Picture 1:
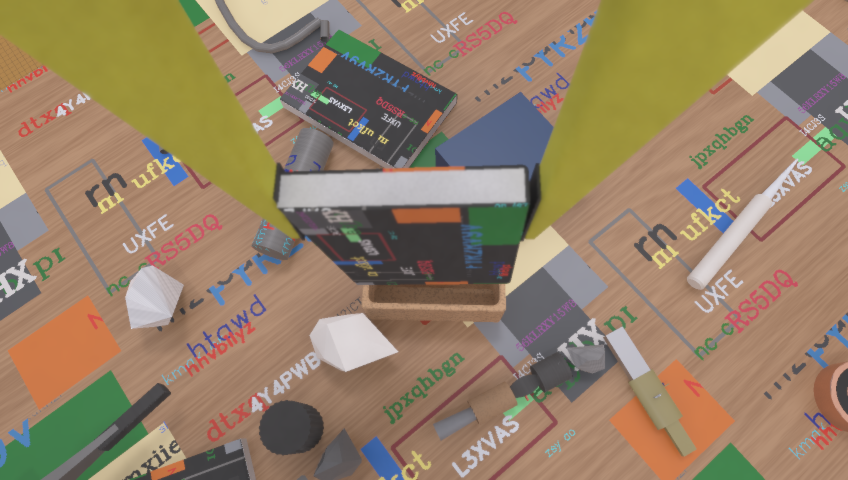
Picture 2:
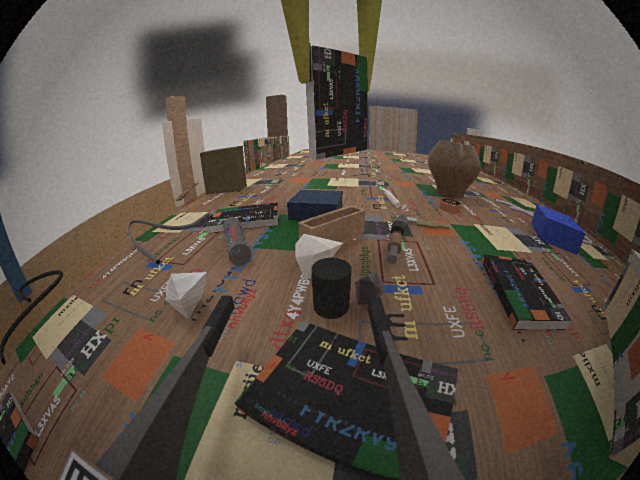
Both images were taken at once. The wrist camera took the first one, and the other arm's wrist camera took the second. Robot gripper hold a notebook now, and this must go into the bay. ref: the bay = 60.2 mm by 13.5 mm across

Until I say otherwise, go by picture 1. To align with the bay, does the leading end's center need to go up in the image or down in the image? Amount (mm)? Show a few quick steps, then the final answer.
Leading end at (432, 271), bay at (433, 289)
Gap along the axis ≈ 55.2 mm
Pushed straight in, it lands at (433, 304)
Its miss has a component of 15.4 px down in the image
Scale that way ≈ 2.13 px/mm
Offset = 15.4 / 2.13 = 7.2 mm
Final answer: up, 7.2 mm
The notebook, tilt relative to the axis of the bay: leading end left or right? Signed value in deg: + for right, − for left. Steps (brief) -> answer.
Leading end at (432, 271)
50 mm back along its center line: (416, 230)
If it were straight, that would be at (429, 221)
The difference has a component of 12.9 px left
At about 3.59 px/mm, that's 12.9 / 3.59 = 3.6 mm
Its top leans asin(3.6 / 50) = 4° that way, so its leading end points right
Final answer: +4
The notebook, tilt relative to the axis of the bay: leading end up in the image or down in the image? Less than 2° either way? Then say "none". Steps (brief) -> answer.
Leading end at (432, 271)
50 mm back along its center line: (416, 230)
If it were straight, that would be at (429, 221)
The difference has a component of 8.5 px down in the image
At about 3.36 px/mm, that's 8.5 / 3.36 = 2.5 mm
Its top leans asin(2.5 / 50) = 3° that way, so its leading end points up in the image
Final answer: up
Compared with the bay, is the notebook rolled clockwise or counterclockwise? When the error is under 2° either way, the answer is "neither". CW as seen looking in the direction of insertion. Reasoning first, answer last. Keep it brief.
Across its leading end, its midline runs from (355, 272) to (510, 270)
Matched to the bay, that would run from (355, 270) to (510, 271)
So it's rolled about 1° counterclockwise
Final answer: neither
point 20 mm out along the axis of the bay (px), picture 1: (433, 277)
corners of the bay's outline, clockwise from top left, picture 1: (369, 273), (499, 276), (499, 305), (367, 302)
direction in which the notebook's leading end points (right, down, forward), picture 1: [0.10, 0.28, 0.95]
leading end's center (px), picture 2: (340, 153)
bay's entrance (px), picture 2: (334, 215)
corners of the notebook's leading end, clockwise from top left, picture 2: (308, 158), (358, 148), (367, 150), (317, 159)
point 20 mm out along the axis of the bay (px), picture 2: (334, 193)
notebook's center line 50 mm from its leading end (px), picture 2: (339, 91)
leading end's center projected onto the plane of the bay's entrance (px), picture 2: (340, 217)
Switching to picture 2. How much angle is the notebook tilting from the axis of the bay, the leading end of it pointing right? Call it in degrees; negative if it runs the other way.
+1
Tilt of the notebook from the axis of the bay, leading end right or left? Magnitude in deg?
right, 1°
